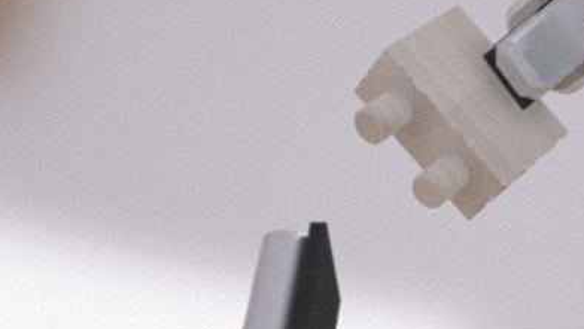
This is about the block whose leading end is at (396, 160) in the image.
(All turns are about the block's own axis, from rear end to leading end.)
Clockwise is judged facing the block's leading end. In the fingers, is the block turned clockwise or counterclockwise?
Counterclockwise
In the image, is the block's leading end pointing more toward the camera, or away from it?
Toward
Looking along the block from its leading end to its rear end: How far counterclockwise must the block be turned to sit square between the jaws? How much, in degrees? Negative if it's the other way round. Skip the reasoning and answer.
-7
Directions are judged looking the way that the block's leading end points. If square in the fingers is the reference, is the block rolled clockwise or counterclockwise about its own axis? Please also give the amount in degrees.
Clockwise, 7°
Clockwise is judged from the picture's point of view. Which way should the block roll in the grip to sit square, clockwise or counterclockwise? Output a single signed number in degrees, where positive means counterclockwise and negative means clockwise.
-7
